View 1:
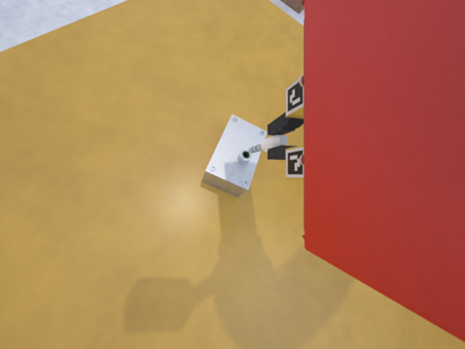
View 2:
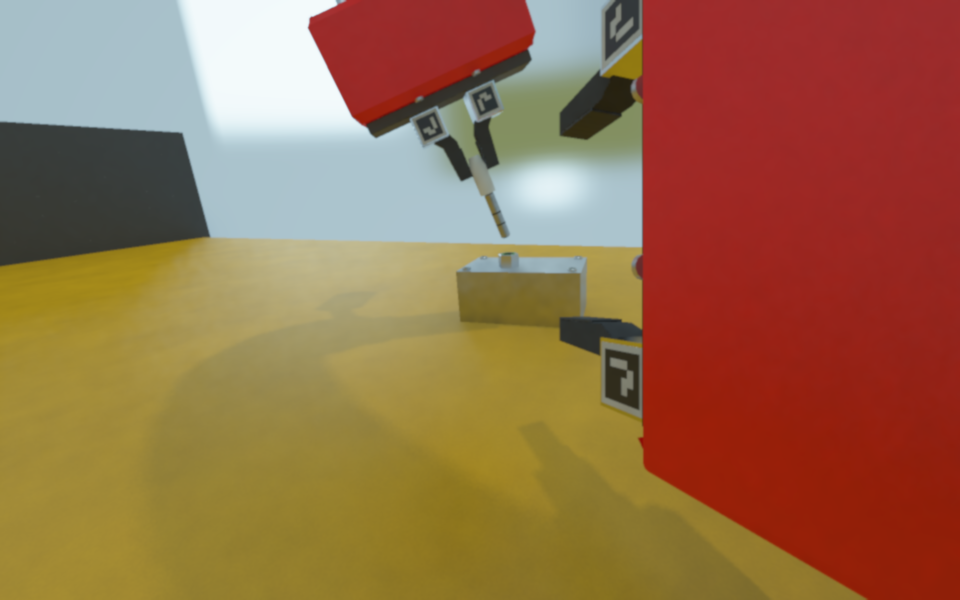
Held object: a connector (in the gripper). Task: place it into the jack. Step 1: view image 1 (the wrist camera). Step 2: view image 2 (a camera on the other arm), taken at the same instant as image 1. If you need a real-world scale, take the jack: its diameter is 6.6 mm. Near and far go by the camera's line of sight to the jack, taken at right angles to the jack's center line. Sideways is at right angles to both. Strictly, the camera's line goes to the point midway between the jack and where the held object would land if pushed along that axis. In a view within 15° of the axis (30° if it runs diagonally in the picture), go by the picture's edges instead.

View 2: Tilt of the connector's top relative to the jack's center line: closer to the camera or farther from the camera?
closer
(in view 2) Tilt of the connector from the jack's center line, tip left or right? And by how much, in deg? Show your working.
Tip at (506, 237)
50 mm back along its center line: (475, 161)
If it were straight, that would be at (502, 155)
The difference has a component of 27.3 px left
At about 1.64 px/mm, that's 27.3 / 1.64 = 16.6 mm
Its top leans asin(16.6 / 50) = 19° that way, so its tip points right
Final answer: right, 19 degrees
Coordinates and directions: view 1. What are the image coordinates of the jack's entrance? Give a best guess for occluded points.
(246, 154)
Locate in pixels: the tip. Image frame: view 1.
(251, 150)
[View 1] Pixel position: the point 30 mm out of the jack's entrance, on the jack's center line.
(258, 139)
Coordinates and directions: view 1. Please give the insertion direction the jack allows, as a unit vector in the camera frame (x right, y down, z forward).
[-0.28, 0.34, 0.90]
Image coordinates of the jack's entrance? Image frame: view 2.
(508, 253)
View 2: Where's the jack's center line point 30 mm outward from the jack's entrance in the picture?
(506, 207)
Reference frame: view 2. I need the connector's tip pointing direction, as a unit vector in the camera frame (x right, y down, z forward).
[0.40, 0.86, 0.32]
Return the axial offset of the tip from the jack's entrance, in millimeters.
11.1 mm
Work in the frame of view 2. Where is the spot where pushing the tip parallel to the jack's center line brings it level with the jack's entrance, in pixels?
(507, 254)
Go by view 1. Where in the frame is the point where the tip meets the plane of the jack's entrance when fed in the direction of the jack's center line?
(246, 155)
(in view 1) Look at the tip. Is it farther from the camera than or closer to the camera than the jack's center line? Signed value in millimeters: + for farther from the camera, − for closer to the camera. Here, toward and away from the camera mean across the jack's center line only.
-0.2
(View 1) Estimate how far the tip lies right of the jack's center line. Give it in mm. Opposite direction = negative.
1.2
